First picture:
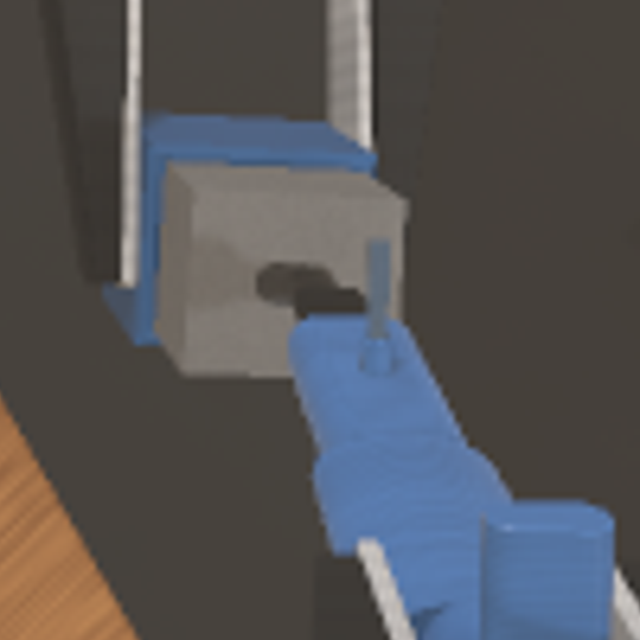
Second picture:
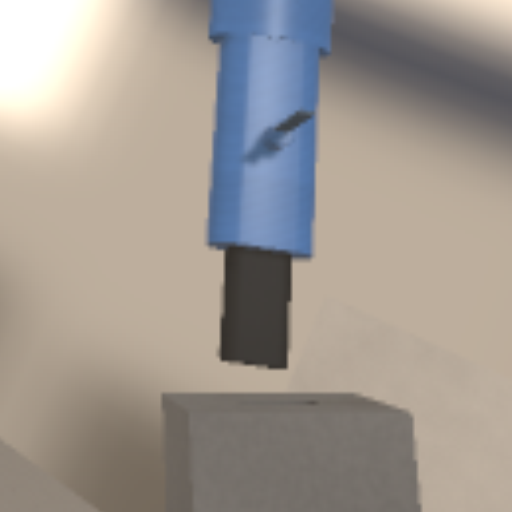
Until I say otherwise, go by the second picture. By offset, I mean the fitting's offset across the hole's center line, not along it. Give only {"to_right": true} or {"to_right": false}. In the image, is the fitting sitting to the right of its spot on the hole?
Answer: {"to_right": false}
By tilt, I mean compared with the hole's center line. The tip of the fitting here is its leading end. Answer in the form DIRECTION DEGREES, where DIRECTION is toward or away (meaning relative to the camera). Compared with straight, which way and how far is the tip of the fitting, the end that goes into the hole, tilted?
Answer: toward 7.6
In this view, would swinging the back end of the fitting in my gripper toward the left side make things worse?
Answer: No
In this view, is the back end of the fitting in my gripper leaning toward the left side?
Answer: No
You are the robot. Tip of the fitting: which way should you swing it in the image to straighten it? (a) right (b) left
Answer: a
